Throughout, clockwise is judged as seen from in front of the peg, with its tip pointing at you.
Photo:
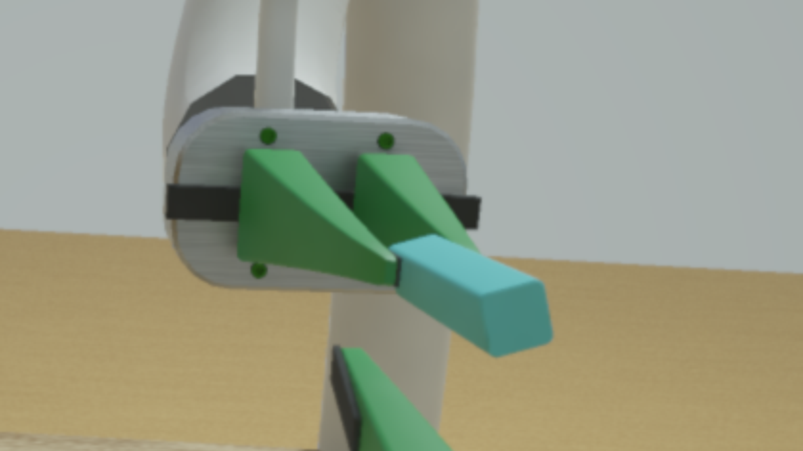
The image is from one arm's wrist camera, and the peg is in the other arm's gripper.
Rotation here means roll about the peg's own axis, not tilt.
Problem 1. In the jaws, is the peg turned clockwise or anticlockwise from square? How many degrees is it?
17° anticlockwise
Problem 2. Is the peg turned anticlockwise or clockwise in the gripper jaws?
Anticlockwise
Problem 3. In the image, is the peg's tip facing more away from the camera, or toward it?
Toward
